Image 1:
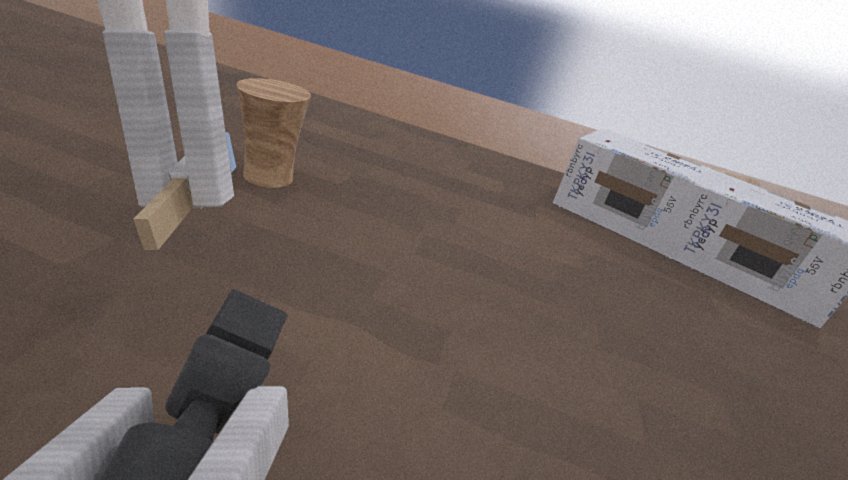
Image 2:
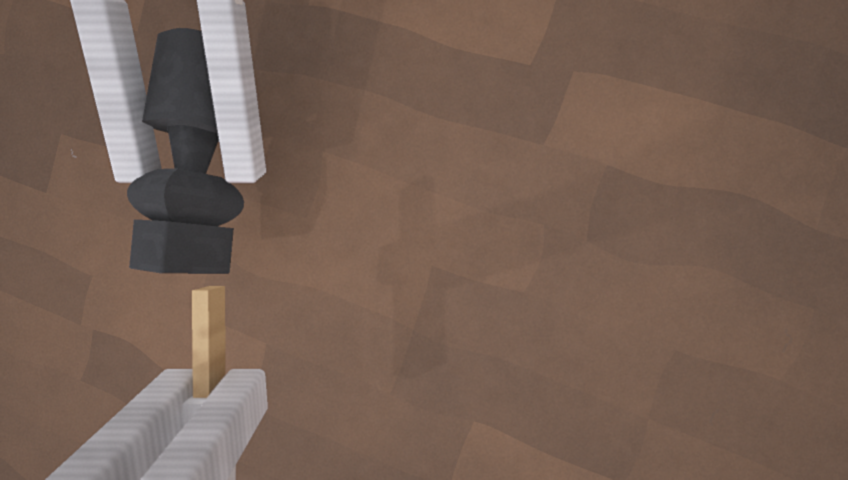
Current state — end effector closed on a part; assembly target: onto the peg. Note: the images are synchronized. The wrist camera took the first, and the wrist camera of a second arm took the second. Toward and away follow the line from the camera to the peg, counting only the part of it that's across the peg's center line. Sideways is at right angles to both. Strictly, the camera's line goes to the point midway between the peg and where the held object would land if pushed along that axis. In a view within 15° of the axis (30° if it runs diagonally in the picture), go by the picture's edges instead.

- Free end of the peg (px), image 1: (146, 234)
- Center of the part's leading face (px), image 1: (248, 324)
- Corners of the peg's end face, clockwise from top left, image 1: (133, 218), (147, 218), (158, 249), (144, 249)
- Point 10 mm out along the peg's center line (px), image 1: (119, 264)
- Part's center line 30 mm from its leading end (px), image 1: (182, 453)
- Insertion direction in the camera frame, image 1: [-0.02, -0.53, 0.85]
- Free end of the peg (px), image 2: (209, 288)
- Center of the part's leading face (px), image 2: (181, 271)
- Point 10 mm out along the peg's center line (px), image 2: (208, 231)
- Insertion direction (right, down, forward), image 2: [0.00, 1.00, 0.02]
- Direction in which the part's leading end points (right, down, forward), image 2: [-0.08, 1.00, -0.03]
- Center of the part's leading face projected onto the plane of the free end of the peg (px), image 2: (181, 276)
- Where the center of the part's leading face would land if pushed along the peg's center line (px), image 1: (249, 320)
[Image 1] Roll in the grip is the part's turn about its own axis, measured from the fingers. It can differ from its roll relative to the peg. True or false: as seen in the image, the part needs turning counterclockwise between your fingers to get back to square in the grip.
True
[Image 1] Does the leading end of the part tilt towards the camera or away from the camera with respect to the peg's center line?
Towards
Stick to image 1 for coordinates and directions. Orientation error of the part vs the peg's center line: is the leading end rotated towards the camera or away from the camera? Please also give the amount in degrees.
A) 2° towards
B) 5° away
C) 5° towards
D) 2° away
C
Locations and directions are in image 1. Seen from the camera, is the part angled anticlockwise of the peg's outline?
No
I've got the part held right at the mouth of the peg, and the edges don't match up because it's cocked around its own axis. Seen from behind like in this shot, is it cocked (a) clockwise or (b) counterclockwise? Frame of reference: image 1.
a
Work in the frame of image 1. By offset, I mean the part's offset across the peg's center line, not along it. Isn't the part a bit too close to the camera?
No
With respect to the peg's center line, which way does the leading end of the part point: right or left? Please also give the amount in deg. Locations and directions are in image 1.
Right, 2°
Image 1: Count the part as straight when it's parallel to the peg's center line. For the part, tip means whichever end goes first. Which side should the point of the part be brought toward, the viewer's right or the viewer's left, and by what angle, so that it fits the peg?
The viewer's left, 2°
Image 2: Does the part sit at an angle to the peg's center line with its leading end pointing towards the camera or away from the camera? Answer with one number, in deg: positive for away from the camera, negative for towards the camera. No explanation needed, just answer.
-1
